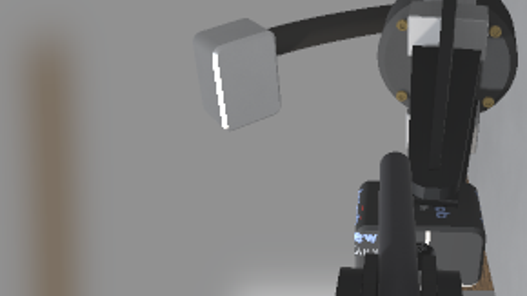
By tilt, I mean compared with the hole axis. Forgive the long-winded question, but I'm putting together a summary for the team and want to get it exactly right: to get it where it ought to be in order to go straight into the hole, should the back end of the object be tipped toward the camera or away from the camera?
Away

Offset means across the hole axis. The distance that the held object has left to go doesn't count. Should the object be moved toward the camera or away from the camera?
away from the camera

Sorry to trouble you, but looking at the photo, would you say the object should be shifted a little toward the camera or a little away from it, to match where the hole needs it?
away

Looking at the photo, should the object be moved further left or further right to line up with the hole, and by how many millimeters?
Further right, 5.5 mm
